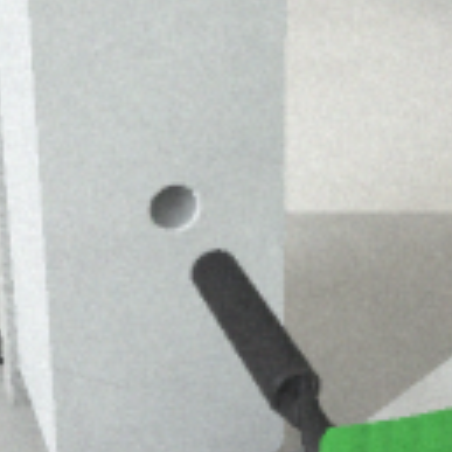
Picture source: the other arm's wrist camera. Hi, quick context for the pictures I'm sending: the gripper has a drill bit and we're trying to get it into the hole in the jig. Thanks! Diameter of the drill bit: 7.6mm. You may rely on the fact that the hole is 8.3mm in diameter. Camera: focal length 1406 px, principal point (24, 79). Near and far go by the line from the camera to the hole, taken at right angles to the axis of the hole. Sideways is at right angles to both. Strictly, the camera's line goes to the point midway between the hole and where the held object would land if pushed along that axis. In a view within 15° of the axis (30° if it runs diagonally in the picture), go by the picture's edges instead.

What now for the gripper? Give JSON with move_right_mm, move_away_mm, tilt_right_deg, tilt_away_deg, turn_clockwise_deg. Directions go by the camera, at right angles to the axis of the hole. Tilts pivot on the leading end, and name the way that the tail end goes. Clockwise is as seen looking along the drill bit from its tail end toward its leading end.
{"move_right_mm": 0.1, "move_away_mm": -0.3, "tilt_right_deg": 0, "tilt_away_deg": 0, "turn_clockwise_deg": 0}
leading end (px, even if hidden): (212, 268)
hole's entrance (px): (174, 208)
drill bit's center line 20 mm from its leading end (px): (257, 336)
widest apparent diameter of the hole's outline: 49 px
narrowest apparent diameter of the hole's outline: 42 px
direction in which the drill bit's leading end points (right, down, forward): [-0.20, -0.36, 0.91]
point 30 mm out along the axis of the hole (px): (232, 297)
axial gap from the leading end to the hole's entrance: 21 mm
